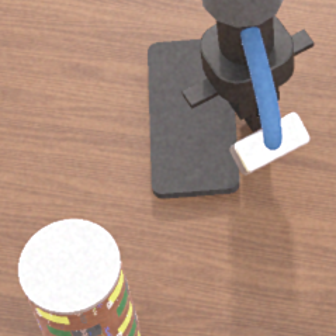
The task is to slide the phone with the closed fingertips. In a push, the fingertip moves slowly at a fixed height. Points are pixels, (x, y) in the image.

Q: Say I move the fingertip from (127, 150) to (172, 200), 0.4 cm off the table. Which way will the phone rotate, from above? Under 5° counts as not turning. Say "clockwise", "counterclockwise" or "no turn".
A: counterclockwise
